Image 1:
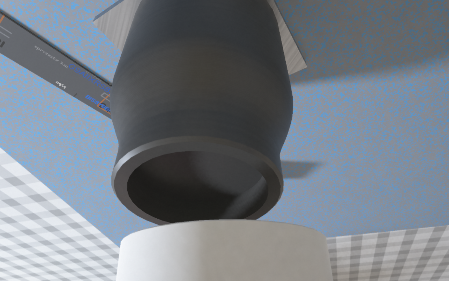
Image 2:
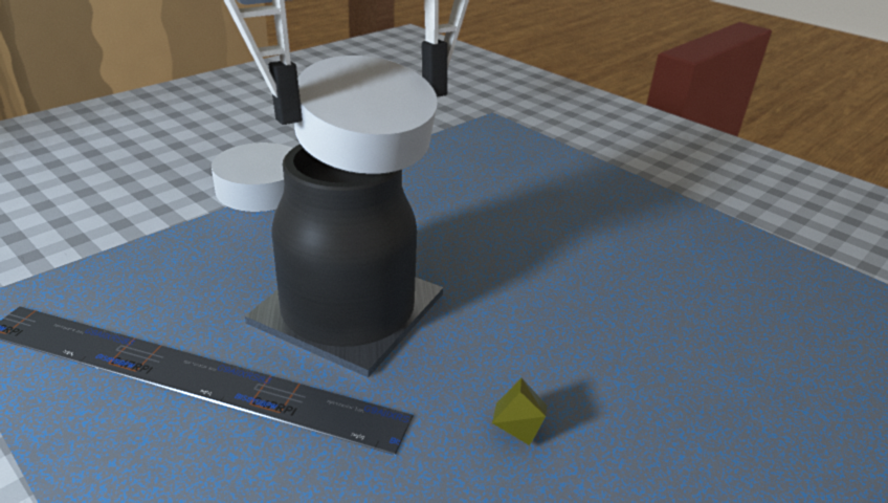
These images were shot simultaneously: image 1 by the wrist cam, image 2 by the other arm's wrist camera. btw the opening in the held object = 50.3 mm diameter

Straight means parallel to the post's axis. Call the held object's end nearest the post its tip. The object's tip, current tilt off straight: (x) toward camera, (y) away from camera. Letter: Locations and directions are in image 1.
x

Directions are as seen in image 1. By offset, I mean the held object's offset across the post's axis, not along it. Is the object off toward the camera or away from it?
away

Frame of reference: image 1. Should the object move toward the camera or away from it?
toward

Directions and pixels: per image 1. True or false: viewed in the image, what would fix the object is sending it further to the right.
False

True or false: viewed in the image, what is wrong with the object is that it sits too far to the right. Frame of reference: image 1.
True

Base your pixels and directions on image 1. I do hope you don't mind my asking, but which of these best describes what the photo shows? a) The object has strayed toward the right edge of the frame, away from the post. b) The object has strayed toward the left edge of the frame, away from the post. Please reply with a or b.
a
